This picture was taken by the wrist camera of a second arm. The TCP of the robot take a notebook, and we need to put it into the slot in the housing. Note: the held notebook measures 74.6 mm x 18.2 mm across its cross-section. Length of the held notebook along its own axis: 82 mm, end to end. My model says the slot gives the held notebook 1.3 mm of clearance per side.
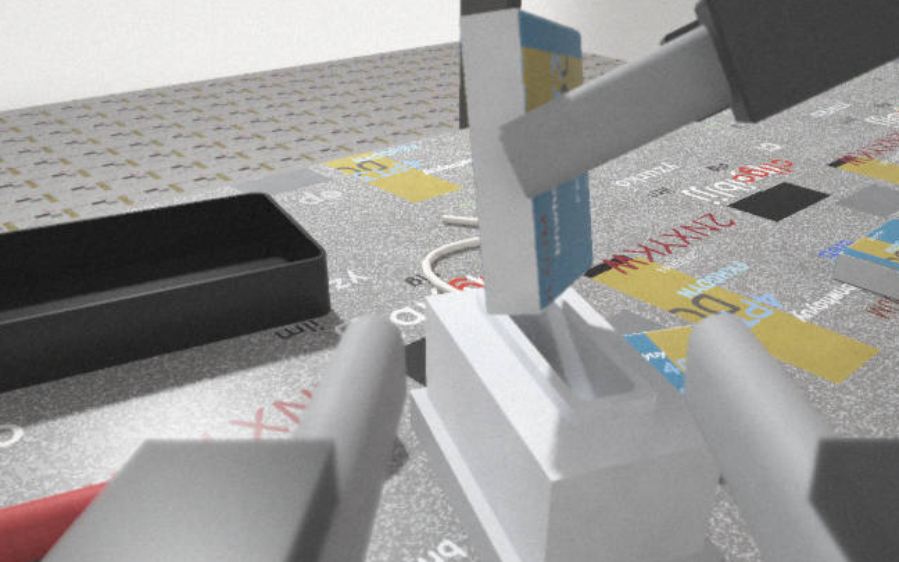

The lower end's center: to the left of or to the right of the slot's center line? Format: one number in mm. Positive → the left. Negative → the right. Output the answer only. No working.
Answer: 5
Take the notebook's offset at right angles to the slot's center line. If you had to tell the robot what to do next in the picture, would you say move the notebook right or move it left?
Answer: I'd say move it right.
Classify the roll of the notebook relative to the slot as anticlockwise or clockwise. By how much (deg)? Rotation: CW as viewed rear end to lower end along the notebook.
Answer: 39° clockwise
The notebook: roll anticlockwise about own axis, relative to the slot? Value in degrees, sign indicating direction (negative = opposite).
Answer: -39
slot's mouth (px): (557, 336)
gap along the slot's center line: 18 mm
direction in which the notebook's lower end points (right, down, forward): [0.09, 0.95, 0.29]
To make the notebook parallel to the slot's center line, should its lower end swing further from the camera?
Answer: yes
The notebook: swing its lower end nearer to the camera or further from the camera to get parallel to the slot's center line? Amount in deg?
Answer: 15° further
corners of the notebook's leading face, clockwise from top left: (487, 314), (549, 268), (591, 266), (540, 313)
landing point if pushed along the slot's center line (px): (542, 334)
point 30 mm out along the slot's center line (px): (563, 256)
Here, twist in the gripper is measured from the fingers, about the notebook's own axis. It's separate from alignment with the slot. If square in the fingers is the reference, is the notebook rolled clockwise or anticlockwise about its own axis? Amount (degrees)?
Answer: 12° clockwise
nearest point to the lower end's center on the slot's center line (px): (561, 289)
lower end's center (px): (545, 287)
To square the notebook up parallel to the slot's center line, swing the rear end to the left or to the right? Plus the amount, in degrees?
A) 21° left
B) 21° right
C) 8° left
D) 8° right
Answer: D
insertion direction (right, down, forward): [-0.02, 0.84, 0.54]
